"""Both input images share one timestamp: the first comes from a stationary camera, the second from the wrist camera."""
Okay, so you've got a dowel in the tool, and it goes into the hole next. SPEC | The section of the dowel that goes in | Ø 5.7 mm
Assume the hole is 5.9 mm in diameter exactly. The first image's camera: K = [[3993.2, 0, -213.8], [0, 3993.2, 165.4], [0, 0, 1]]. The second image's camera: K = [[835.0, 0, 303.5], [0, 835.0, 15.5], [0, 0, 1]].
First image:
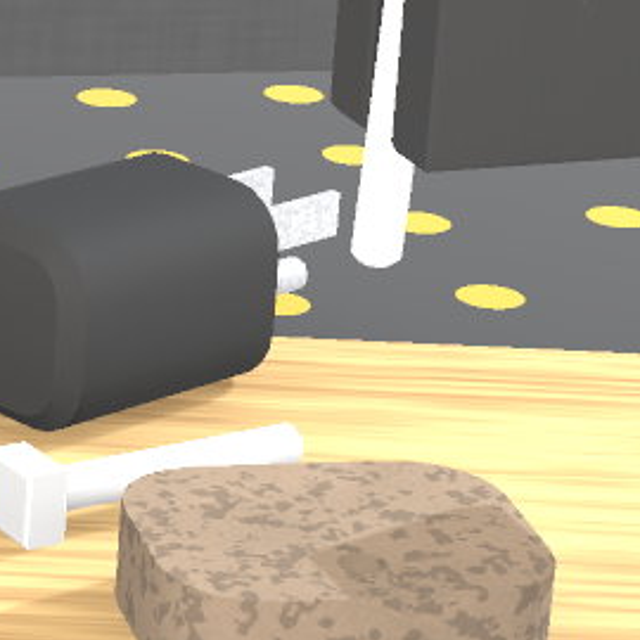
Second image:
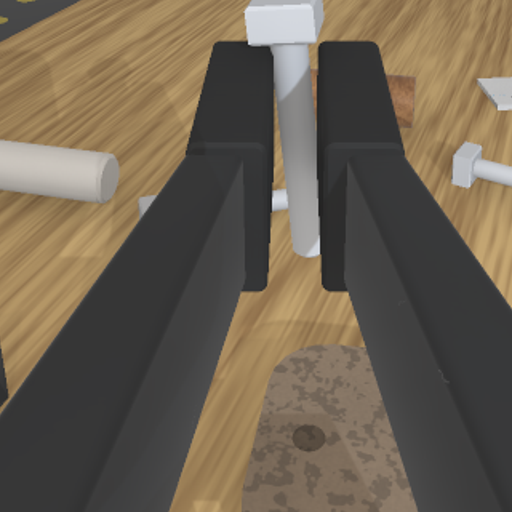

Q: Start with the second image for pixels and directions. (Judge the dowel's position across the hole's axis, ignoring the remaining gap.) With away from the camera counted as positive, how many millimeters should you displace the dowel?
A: -1.8 mm
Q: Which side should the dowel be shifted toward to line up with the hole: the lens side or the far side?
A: the lens side
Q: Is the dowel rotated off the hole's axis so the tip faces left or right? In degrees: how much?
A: right, 6°
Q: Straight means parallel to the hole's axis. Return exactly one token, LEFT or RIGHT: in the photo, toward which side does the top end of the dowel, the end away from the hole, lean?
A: LEFT
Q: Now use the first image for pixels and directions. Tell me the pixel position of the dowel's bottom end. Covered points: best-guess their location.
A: (375, 260)
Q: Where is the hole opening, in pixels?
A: (362, 563)
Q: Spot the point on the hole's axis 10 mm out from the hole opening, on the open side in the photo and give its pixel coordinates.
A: (369, 484)
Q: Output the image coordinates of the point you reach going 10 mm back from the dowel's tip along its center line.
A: (386, 179)
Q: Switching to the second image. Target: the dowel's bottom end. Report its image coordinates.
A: (310, 250)
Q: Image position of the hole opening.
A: (308, 437)
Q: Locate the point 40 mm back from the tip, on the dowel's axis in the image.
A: (286, 21)
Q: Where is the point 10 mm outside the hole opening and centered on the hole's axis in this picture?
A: (309, 393)
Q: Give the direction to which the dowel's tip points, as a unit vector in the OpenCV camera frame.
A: [0.09, 0.94, 0.33]
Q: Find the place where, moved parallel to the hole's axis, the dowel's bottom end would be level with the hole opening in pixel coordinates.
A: (308, 429)
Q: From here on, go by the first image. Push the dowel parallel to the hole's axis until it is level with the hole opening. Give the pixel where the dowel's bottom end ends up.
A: (348, 565)
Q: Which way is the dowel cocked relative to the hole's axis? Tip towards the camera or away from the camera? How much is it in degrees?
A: away, 5°
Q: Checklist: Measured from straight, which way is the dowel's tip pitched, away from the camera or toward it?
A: The tip is pitched 5° away from the camera.
